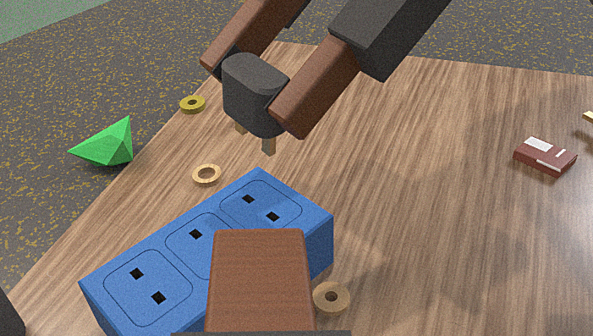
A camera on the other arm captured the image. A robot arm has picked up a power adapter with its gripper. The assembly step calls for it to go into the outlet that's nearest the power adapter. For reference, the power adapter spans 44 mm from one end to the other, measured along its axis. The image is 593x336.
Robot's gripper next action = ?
Tilt the power adapter's back end 5.8° to the left and 3.7° further from the camera, pivoting on its leading end. Shift the power adapter 0.14 cm to the left and 0.53 cm further from the camera. Then guide it straight in.
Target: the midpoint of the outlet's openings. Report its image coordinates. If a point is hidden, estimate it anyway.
x=260, y=207
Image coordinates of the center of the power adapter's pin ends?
x=254, y=142
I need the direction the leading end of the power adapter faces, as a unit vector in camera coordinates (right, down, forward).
[0.00, 0.73, 0.69]
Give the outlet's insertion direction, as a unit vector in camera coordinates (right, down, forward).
[0.10, 0.76, 0.64]
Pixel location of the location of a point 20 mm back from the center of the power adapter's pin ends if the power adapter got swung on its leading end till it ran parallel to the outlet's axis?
x=250, y=110
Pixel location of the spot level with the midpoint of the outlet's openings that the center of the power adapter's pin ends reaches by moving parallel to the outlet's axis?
x=263, y=213
